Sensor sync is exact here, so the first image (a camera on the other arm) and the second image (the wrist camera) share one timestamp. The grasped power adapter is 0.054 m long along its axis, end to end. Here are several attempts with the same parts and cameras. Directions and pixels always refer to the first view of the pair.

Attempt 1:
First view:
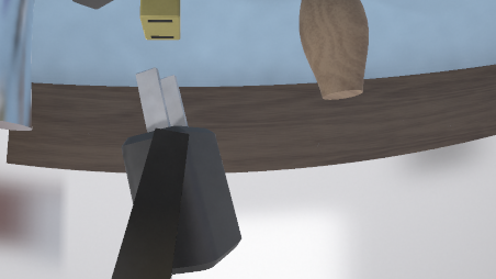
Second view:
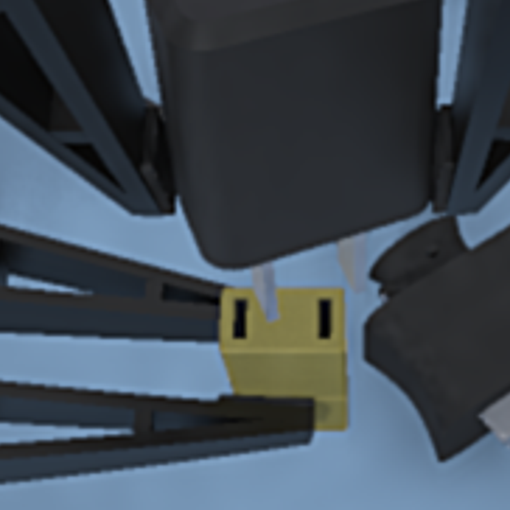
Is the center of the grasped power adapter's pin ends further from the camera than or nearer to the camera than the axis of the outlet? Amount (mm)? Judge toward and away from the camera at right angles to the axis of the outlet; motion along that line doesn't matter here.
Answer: Further, 4.7 mm

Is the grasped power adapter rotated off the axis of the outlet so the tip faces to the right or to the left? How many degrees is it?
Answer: Left, 13°

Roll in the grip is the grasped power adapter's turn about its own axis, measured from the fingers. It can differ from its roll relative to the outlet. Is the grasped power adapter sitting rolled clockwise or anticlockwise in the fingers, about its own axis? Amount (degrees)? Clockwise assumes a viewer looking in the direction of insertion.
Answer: Anticlockwise, 22°
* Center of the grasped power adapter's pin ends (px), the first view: (156, 74)
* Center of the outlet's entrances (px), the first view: (161, 29)
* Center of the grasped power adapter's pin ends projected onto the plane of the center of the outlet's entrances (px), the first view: (157, 35)

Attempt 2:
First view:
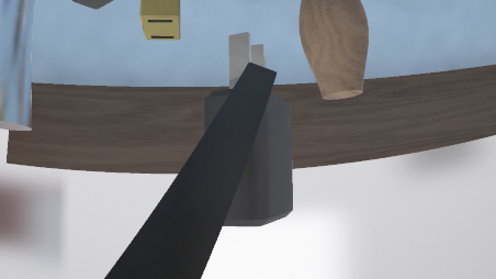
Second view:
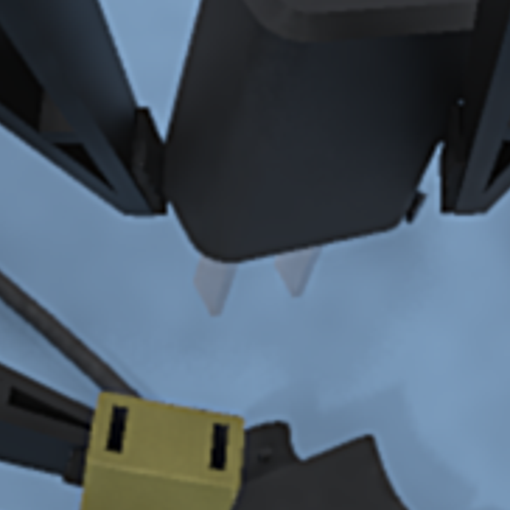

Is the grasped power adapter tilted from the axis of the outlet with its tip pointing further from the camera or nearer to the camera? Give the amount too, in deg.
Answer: Nearer, 1°

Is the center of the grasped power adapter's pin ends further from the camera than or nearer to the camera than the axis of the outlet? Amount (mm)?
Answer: Further, 9.6 mm

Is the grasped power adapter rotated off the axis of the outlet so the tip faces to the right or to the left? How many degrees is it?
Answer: Right, 1°

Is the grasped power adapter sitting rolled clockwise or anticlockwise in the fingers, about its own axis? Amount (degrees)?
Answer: Anticlockwise, 30°
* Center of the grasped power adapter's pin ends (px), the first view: (247, 39)
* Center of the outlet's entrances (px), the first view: (161, 29)
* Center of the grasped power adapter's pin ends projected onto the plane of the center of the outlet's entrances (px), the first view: (247, 38)

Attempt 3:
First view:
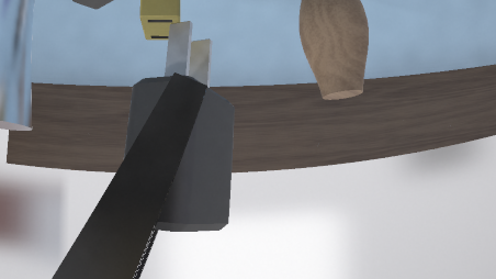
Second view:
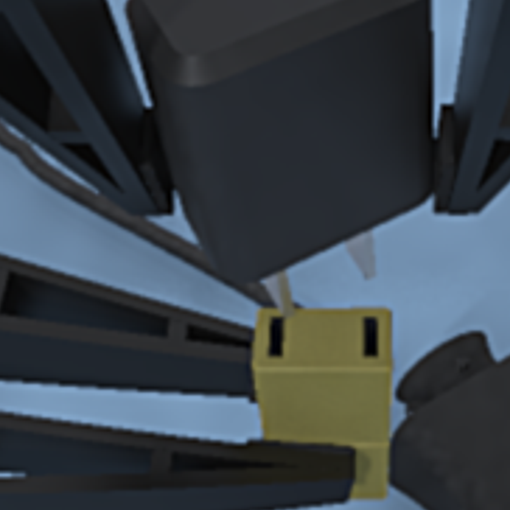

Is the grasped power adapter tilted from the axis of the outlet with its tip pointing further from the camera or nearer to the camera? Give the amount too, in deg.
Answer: Further, 3°

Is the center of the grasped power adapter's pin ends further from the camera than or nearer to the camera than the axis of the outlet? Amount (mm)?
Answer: Nearer, 0.6 mm

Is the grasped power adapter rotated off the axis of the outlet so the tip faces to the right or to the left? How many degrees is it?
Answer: Right, 5°

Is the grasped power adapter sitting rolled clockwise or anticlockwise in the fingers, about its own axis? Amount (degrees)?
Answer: Anticlockwise, 28°
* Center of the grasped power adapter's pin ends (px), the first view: (191, 31)
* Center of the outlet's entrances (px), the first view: (161, 29)
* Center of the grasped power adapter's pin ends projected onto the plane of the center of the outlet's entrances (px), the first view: (191, 29)
